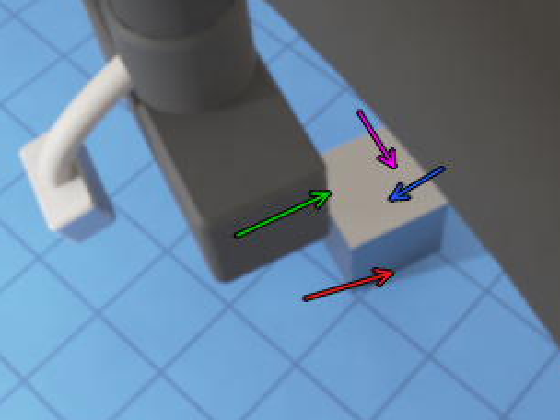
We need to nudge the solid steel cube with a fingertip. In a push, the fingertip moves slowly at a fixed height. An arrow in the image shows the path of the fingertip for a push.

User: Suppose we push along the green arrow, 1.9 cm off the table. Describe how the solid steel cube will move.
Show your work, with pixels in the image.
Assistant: The push goes from (236, 235) to (328, 193).
In the image, it goes mostly right.
The center of mass is at (373, 208). Projected to the push's height, it's at (373, 217).
The push's line passes above the center of mass.
Pushing right, above the center of mass, turns it clockwise.
Answer: It slides, and turns clockwise by about 10° (seen from above).
